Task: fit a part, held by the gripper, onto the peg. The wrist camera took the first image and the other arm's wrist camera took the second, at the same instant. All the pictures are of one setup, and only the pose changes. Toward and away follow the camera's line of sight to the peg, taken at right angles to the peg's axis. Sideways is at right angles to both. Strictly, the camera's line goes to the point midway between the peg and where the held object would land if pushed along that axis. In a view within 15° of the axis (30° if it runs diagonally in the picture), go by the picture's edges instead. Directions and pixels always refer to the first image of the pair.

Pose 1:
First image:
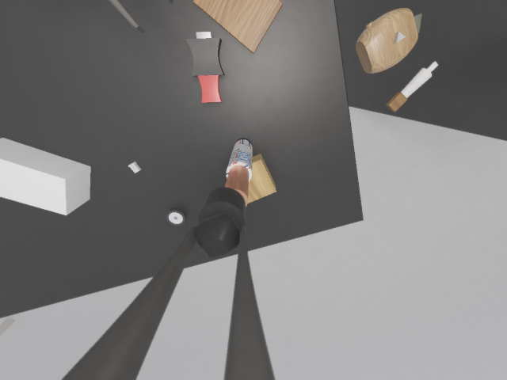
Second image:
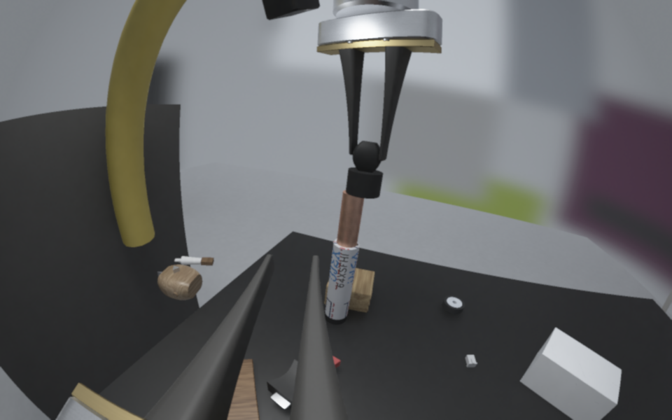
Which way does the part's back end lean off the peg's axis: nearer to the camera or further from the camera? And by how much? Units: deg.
0°
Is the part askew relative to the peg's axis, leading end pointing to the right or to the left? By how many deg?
0°
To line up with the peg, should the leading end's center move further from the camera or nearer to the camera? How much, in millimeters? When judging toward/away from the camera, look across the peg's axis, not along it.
Nearer, 5.1 mm
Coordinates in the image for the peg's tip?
(234, 200)

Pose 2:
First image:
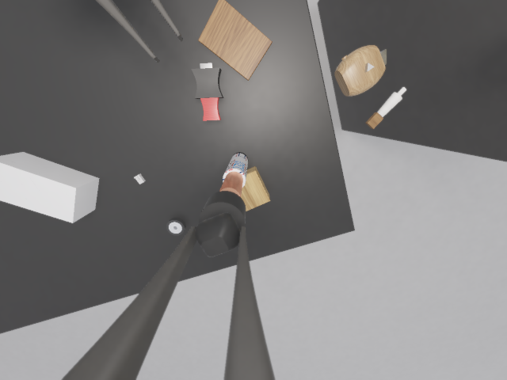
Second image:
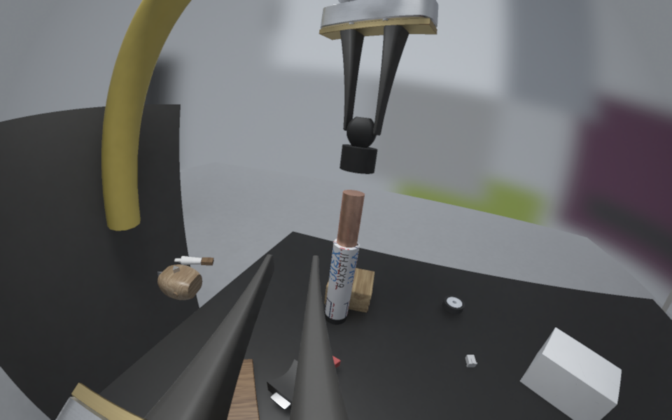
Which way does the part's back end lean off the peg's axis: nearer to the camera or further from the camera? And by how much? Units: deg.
0°
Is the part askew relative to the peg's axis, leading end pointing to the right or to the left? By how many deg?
0°
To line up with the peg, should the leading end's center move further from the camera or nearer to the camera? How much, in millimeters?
0.0 mm
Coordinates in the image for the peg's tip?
(228, 198)

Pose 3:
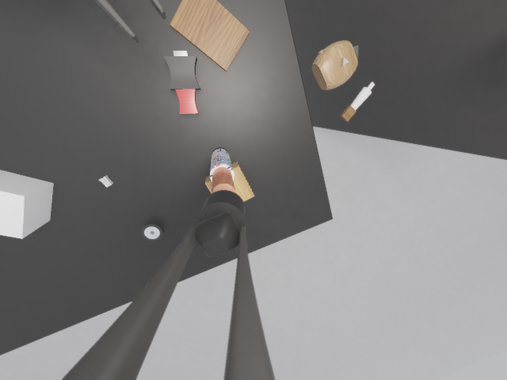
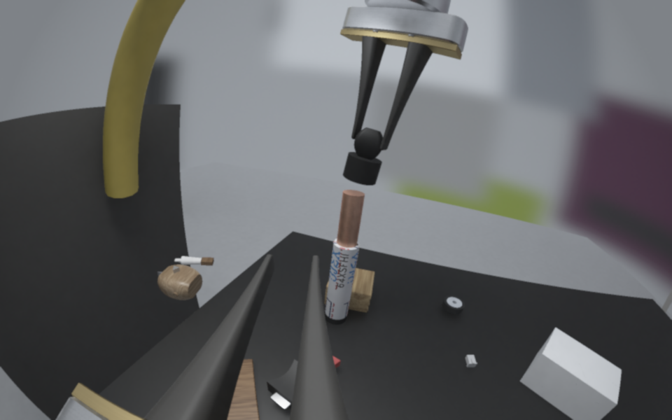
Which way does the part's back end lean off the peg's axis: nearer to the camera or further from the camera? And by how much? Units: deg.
0°
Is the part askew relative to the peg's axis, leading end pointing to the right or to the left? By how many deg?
Right, 9°
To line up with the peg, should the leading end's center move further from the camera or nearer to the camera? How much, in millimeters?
Nearer, 6.3 mm
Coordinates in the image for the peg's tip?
(223, 195)

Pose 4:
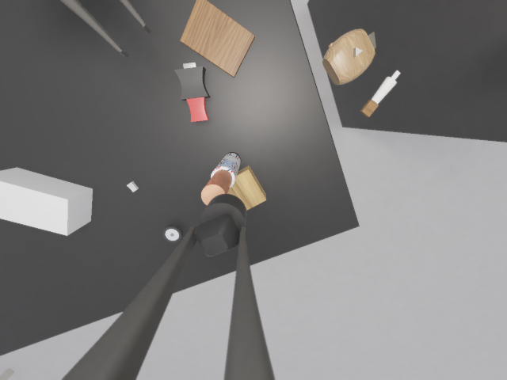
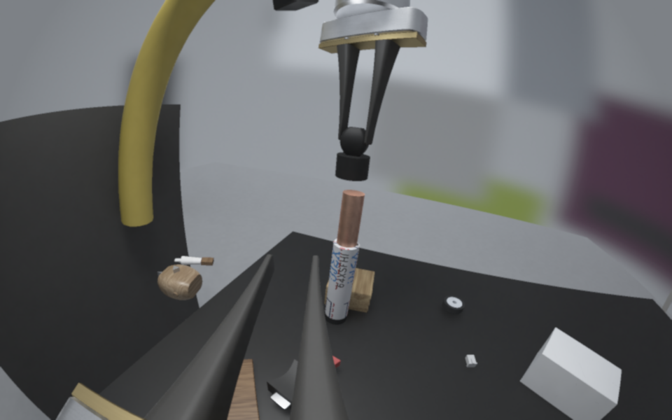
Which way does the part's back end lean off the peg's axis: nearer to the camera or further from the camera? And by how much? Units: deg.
Nearer, 3°
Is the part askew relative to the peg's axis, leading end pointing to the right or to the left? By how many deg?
Right, 2°
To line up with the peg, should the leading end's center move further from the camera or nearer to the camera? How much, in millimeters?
Nearer, 3.9 mm
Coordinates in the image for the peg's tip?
(213, 196)
